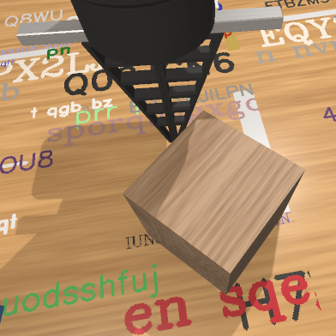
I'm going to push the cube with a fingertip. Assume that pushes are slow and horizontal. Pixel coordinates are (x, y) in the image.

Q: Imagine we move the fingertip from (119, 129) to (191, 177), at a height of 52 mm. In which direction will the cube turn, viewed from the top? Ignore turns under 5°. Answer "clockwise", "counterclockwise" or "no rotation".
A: no rotation
